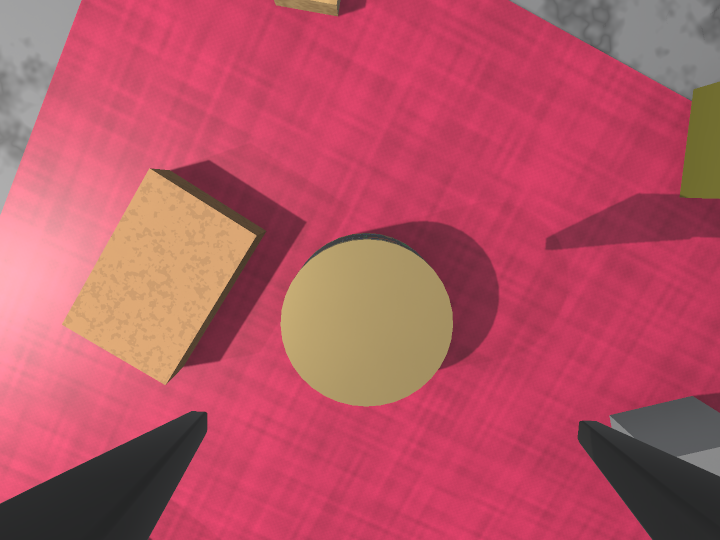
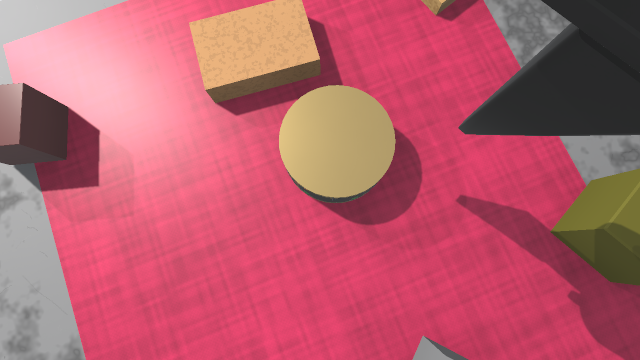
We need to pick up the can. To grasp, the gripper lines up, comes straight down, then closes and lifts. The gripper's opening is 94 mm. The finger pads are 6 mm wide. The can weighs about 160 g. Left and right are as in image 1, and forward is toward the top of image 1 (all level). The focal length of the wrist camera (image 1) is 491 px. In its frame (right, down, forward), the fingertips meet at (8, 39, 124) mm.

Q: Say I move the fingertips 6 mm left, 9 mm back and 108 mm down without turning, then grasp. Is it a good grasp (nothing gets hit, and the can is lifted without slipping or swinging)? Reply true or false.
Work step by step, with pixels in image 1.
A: Open fingertips: (265, 332) and (464, 337)
Their height above the table: 45 mm
Way in: clear.
Between the pads: nothing. They close 10 mm short of it.
Answer: false

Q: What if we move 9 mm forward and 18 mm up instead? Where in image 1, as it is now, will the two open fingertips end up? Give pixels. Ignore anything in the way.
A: (179, 424) and (618, 434)

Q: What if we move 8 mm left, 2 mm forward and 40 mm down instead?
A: (218, 358) and (501, 365)

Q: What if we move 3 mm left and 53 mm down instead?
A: (244, 351) and (504, 358)
